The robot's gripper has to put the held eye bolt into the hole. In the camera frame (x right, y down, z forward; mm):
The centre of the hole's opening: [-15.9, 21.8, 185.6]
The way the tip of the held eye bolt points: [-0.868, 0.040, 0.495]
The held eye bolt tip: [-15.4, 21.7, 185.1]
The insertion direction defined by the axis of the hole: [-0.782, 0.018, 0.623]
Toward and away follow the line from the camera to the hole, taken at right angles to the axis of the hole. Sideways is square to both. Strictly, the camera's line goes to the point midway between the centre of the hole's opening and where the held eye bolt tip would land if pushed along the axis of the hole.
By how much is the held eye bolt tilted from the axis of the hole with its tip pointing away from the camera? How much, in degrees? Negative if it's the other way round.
-9
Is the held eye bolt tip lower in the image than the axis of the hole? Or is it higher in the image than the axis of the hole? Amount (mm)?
0.0 mm
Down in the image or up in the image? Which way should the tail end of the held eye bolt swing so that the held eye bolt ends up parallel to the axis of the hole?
down
